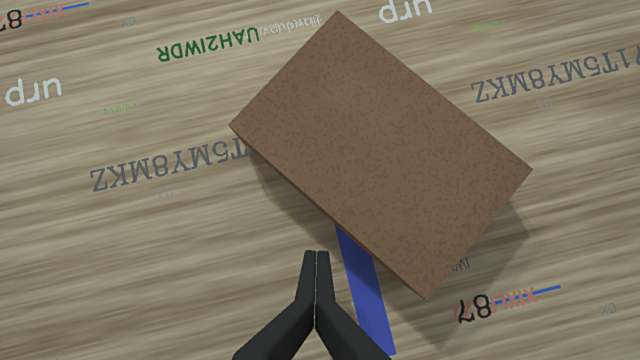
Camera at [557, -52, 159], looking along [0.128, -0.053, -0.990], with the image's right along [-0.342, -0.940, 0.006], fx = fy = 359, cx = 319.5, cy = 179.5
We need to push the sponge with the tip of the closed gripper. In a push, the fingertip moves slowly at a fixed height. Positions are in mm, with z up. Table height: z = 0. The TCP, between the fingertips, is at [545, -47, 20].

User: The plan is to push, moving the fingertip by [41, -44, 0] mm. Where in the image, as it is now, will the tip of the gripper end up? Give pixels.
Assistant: [384, 127]

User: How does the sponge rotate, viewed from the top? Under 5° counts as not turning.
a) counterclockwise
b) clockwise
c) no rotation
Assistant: c
